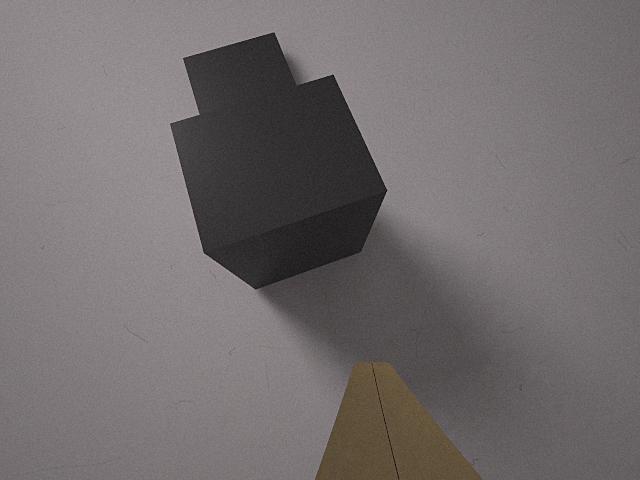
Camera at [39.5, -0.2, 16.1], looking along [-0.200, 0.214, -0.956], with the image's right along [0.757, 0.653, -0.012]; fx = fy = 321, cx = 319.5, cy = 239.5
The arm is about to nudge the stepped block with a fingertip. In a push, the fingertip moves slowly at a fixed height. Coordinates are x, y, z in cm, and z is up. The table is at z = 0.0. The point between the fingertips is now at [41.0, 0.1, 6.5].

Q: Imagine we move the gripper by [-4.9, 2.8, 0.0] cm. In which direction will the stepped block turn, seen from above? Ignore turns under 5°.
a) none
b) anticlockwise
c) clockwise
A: a
